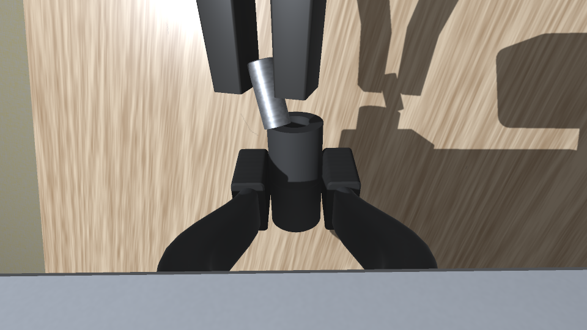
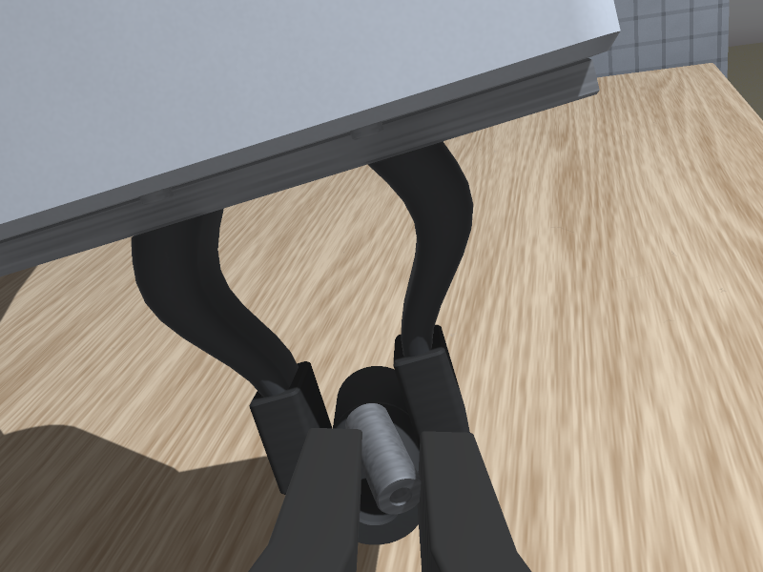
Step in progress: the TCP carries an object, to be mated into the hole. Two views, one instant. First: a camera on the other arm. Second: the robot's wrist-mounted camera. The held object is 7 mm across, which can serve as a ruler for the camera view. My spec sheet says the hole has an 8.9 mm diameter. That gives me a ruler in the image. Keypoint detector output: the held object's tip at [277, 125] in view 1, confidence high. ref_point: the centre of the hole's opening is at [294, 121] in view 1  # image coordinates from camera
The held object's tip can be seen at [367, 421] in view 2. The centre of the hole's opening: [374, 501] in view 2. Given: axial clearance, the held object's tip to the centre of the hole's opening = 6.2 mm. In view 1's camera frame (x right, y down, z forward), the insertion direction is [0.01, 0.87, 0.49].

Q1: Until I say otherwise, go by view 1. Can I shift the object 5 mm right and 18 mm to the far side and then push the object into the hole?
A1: No. Tilt the object's back end 13 degrees right and 18 degrees to the near side, pivoting on its tip. Then make that move, and slide it straight in.
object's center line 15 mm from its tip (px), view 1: [262, 66]
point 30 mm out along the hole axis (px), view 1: [293, 16]
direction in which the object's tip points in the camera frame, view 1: [0.24, 0.95, 0.20]
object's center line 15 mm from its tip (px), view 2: [397, 489]
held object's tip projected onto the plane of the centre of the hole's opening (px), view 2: [368, 403]
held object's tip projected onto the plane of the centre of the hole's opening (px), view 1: [278, 147]
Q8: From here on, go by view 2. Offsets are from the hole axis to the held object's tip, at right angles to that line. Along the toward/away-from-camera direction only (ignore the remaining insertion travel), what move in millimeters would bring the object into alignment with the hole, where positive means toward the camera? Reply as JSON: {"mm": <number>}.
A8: {"mm": -18}
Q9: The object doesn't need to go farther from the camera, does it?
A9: Yes, it does.
